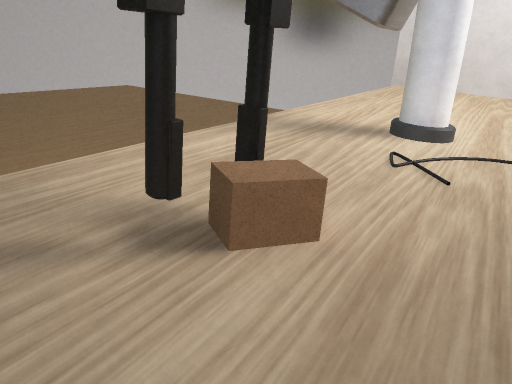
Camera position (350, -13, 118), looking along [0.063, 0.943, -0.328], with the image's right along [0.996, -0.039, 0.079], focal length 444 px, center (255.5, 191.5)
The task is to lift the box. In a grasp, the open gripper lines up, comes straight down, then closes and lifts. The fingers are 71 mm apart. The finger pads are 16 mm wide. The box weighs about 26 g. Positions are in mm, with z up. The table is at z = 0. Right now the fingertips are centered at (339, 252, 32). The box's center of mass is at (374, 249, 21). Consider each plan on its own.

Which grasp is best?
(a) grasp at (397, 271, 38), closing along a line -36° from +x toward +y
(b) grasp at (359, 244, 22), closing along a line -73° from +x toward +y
(b)

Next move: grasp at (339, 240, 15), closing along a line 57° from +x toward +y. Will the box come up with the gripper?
No.

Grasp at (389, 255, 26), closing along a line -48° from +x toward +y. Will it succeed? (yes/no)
yes

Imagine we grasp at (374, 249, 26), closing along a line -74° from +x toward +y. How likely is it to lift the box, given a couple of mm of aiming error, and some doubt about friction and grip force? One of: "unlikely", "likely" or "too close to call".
likely

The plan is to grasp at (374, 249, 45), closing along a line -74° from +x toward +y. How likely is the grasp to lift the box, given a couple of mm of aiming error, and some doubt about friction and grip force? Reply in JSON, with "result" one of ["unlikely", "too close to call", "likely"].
{"result": "unlikely"}

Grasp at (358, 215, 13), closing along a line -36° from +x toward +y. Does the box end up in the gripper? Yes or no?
No

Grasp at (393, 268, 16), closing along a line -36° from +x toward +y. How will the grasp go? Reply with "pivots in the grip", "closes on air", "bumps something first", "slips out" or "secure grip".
slips out
